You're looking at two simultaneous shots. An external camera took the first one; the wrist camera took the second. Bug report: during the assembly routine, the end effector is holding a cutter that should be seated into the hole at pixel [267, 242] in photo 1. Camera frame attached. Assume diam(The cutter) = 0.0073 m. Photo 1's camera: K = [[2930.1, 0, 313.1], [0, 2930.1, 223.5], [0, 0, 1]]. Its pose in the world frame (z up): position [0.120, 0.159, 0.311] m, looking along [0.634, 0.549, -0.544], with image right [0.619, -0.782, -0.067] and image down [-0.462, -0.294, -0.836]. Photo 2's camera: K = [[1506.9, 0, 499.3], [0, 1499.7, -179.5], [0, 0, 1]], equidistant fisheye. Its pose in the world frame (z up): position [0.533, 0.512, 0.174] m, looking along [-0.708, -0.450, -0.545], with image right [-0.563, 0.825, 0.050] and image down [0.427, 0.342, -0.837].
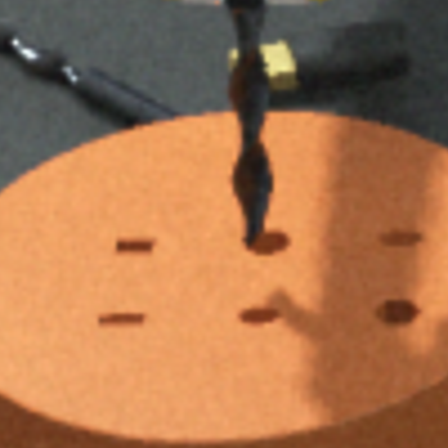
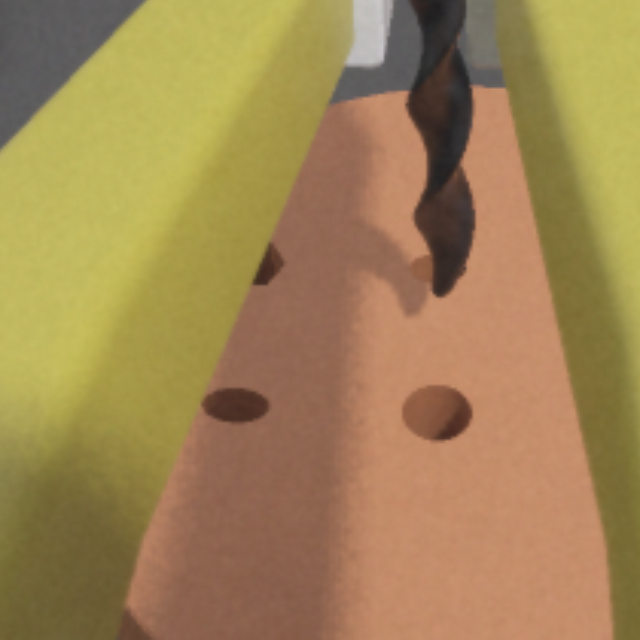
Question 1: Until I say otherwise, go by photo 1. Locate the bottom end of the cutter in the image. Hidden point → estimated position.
x=253, y=234
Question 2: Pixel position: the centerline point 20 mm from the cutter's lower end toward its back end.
x=250, y=136
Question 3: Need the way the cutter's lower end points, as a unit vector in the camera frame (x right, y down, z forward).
[0.02, 0.84, 0.55]
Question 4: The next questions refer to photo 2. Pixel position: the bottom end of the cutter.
x=446, y=275
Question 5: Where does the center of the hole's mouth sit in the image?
x=437, y=412
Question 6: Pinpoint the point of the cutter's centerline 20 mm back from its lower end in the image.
x=441, y=162
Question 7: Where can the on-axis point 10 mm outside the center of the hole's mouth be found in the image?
x=438, y=364
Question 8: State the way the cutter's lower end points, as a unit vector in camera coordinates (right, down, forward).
[0.00, 0.84, 0.55]
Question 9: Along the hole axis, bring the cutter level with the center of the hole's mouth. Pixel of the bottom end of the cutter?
x=443, y=327
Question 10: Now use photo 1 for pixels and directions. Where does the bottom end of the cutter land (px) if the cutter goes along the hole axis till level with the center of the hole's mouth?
x=258, y=283
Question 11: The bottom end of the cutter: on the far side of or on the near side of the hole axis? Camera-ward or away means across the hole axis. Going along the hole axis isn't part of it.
near side
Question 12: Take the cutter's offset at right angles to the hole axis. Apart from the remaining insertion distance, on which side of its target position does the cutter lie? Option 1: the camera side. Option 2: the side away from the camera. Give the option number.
1
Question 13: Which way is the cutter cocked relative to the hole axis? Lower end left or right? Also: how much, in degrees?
2.9° left
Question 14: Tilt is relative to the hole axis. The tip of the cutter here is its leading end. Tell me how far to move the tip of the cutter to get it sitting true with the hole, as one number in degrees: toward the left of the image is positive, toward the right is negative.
-2.9°
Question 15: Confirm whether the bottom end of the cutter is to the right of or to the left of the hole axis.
left
